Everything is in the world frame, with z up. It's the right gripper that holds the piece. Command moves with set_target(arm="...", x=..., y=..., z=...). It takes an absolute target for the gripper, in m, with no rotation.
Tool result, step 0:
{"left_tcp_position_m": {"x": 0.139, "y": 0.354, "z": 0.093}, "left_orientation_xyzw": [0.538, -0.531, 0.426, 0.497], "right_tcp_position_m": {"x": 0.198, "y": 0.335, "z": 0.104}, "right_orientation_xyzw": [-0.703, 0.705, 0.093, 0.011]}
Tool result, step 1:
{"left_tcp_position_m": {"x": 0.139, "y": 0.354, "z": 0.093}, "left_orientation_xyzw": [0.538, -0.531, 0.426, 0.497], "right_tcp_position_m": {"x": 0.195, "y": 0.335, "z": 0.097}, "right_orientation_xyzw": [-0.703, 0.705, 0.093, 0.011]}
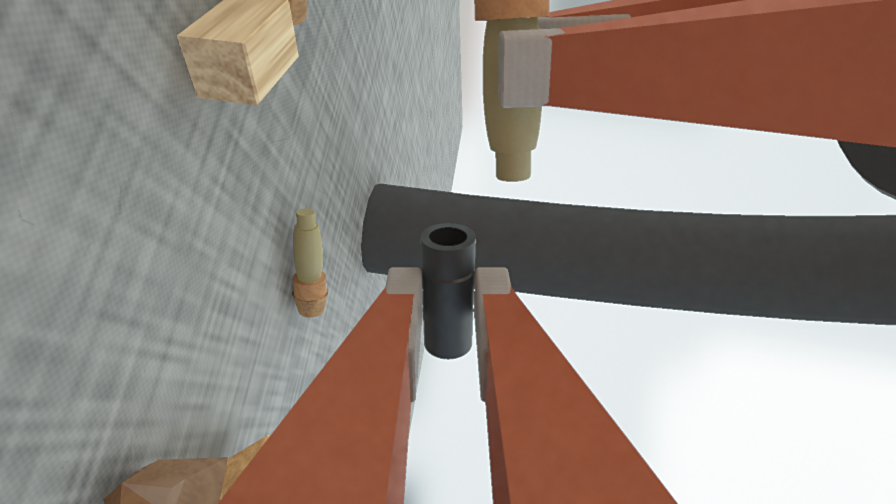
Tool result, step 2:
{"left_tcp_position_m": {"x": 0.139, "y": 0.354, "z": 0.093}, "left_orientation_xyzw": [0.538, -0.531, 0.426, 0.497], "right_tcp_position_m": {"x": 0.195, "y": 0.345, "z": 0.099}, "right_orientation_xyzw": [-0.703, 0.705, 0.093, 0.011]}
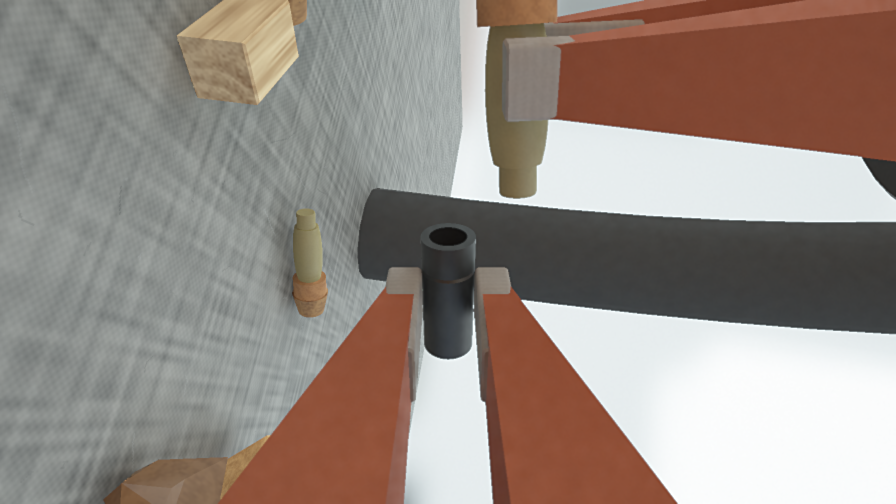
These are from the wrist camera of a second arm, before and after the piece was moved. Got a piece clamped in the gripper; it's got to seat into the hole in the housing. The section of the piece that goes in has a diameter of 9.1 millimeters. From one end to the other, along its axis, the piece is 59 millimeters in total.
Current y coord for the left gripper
0.354 m
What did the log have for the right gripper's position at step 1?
{"x": 0.195, "y": 0.335, "z": 0.097}
